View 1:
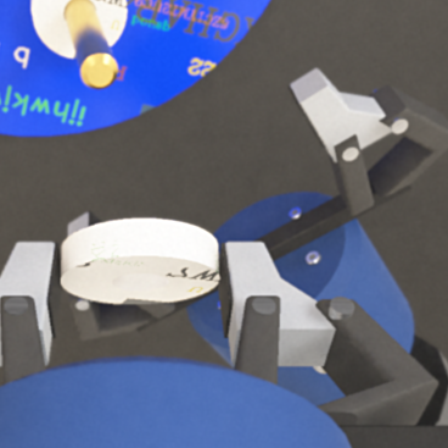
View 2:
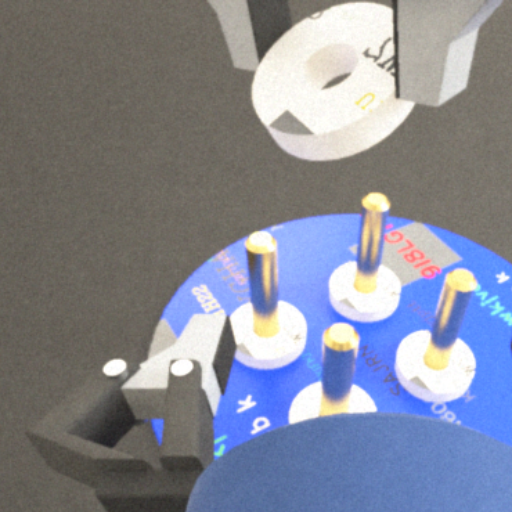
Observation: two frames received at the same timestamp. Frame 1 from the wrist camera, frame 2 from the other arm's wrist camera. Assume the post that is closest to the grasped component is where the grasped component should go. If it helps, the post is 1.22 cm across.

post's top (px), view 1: (100, 74)
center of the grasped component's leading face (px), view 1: (139, 249)
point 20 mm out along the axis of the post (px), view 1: (110, 104)
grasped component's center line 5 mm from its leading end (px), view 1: (139, 270)
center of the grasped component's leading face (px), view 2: (342, 95)
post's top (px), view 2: (341, 333)
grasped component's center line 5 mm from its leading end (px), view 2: (334, 77)
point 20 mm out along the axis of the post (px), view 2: (345, 291)
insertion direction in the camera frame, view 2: [-0.11, 0.65, 0.75]
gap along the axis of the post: 82 mm
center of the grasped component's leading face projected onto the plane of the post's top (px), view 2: (327, 334)
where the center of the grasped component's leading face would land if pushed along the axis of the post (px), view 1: (91, 86)

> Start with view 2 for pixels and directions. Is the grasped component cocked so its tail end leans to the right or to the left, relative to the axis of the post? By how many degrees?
left, 23.2°

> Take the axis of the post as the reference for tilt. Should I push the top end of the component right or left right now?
Right

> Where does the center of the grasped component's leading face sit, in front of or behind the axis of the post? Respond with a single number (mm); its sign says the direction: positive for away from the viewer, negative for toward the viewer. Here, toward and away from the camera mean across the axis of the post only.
-1

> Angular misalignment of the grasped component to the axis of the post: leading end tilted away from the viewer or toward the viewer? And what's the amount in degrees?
away, 18.7°

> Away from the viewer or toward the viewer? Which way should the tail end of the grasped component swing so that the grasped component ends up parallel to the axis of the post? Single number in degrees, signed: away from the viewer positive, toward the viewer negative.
18.7

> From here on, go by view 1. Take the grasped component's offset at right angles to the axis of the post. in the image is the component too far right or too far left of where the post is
too far left

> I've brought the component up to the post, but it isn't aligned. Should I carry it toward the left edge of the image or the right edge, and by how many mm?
The right edge, 4 mm

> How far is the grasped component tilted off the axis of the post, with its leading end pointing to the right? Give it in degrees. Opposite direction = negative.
14.9
